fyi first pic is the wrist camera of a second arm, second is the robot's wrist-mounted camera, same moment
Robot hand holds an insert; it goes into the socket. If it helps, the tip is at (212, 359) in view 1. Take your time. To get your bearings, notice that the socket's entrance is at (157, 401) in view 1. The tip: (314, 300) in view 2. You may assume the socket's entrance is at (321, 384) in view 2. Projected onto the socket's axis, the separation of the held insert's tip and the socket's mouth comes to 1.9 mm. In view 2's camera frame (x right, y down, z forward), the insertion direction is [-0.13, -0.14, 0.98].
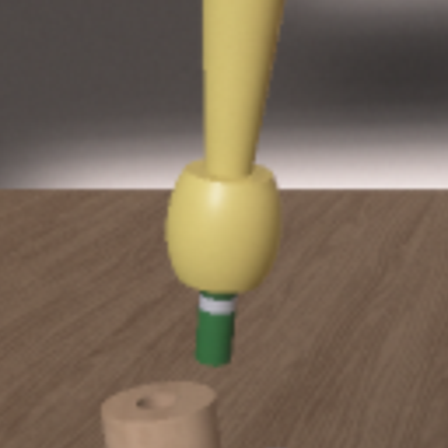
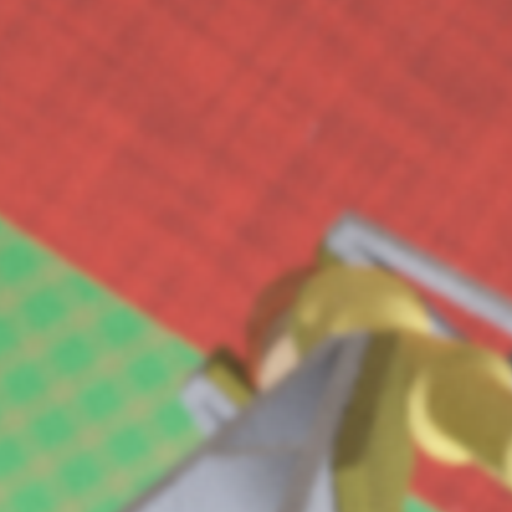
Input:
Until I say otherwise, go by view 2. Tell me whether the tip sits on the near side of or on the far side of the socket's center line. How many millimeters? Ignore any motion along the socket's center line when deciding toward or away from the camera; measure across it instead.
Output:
9.8 mm to the near side
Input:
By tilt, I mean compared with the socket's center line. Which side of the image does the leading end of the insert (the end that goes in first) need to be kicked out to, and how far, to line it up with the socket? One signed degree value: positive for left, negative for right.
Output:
-13°
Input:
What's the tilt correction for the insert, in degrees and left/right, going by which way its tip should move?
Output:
13° right
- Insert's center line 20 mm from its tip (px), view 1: (226, 196)
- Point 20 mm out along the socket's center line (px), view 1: (134, 227)
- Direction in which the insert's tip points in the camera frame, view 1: [-0.07, 0.92, 0.38]
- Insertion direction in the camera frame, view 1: [0.12, 0.96, 0.25]
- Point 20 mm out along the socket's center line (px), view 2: (330, 443)
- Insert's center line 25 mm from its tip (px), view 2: (385, 349)
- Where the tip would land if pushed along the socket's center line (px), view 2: (313, 296)
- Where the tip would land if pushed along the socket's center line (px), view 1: (214, 374)
